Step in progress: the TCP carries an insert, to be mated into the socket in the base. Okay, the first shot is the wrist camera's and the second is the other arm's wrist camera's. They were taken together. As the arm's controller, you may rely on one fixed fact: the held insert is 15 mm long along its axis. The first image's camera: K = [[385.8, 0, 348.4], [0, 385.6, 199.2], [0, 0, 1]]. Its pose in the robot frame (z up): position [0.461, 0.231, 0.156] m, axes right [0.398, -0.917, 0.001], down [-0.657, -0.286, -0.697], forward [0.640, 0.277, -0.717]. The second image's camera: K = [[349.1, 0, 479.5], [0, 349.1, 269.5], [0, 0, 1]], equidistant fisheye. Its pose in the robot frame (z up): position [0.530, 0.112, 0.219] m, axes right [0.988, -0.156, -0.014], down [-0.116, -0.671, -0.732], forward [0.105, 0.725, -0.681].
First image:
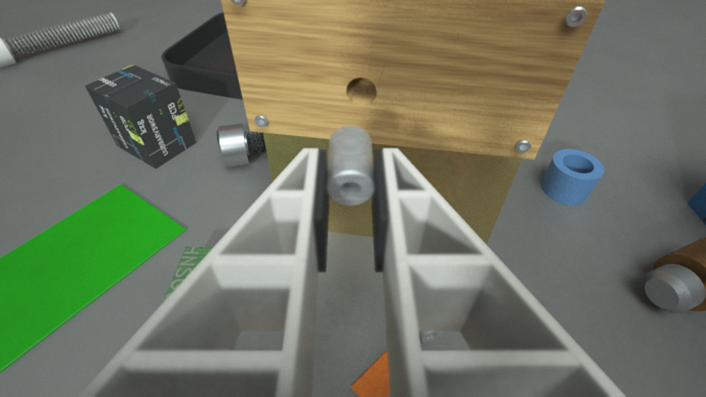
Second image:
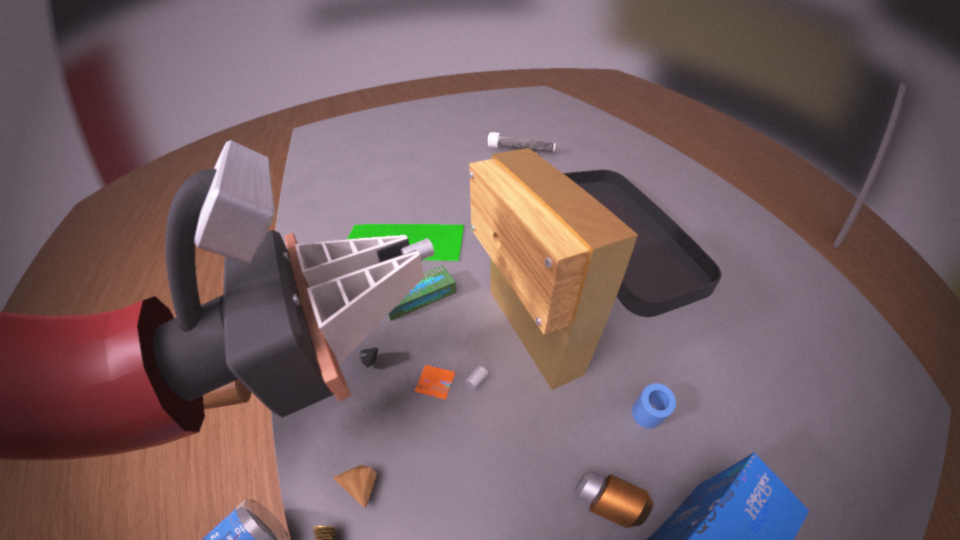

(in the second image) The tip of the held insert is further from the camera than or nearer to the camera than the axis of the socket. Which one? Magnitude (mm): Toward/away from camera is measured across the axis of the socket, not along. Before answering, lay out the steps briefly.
The second image: tip at x=430, y=246, socket at x=496, y=240
The first image: tip at x=350, y=143, socket at x=361, y=91
Let g be the gap along the axis, d the offset away from the second image's camera, and s the offset downward in the second image
s ≈ -6.2 mm
In the second image it looks 34.9 mm out along the axis: 0.94 g + 0.35 d + 0.01 s = 34.9
In the first image it looks 0.6 mm across the axis (right is positive): -0.61 d + 0.79 s = 0.6
Solving: g = 40.5 mm, d = -9.0 mm
=> Nearer, 9.0 mm
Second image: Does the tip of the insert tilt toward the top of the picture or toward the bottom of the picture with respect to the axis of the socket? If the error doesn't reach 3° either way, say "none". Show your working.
Tip at x=430, y=246
10 mm back along its center line: x=413, y=253
If it were straight, that would be at x=412, y=252
The difference has a component of 2.1 px toward the bottom of the picture
At about 1.9 px/mm, that's 2.1 / 1.9 = 1.1 mm
Its tail end leans asin(1.1 / 10) = 6° that way, so its tip points toward the top of the picture
=> Up
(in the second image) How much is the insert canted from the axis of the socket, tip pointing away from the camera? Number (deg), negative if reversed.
7
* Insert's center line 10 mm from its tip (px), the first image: x=350, y=173
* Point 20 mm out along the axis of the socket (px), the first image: x=351, y=128
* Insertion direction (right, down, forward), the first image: [0.16, -0.71, 0.69]
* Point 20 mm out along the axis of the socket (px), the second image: x=464, y=249
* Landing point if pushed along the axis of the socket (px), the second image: x=499, y=228
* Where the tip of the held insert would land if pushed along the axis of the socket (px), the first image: x=371, y=60
